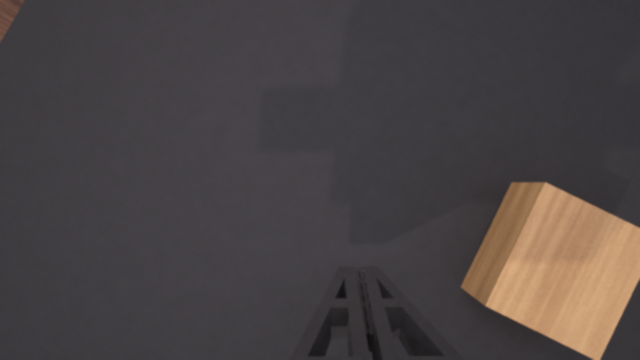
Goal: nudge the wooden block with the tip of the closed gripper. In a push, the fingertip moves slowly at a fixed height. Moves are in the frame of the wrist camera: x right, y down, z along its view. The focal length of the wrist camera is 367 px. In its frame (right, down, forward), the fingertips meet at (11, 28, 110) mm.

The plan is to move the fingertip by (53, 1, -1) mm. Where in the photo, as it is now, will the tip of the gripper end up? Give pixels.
(536, 277)

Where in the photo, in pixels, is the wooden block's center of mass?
(551, 264)

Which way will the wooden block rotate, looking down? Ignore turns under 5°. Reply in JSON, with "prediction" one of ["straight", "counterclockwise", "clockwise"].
{"prediction": "counterclockwise"}
